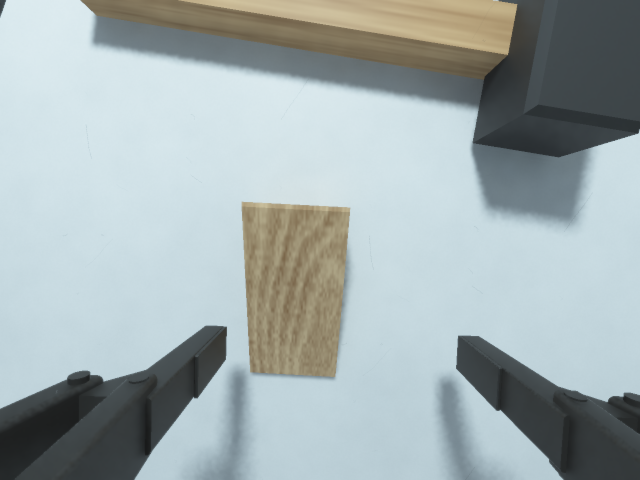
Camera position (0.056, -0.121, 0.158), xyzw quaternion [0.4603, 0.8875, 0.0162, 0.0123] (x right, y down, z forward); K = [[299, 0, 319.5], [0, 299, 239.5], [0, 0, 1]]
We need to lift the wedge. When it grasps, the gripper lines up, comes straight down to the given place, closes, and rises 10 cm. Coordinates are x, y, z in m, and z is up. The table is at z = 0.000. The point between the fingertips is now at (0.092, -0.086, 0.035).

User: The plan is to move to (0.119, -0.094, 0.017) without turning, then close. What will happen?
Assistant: The fingers miss it, and close on air.

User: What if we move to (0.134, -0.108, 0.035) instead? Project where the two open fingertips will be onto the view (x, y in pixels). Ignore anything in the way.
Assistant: (125, 393) and (353, 402)
